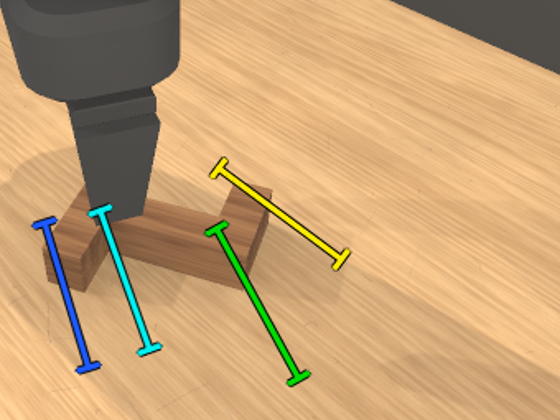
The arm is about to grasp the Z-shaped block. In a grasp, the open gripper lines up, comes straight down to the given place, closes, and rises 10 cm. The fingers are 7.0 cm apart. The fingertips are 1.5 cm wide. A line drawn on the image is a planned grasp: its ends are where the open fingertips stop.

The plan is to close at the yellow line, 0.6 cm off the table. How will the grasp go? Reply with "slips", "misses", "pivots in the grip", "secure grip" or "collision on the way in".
slips
